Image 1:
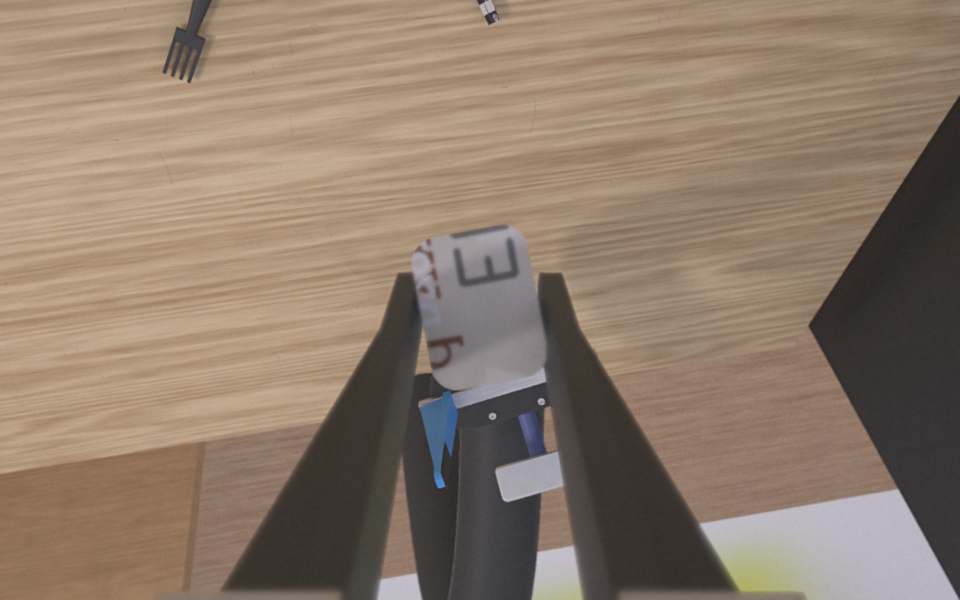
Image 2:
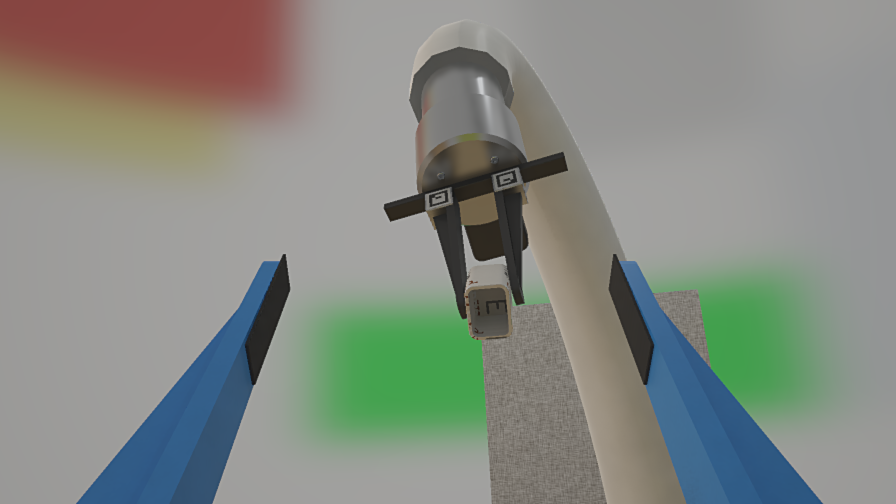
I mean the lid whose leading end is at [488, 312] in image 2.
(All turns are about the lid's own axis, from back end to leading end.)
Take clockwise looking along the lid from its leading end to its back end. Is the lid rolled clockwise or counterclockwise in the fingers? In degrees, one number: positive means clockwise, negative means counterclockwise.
+10.6
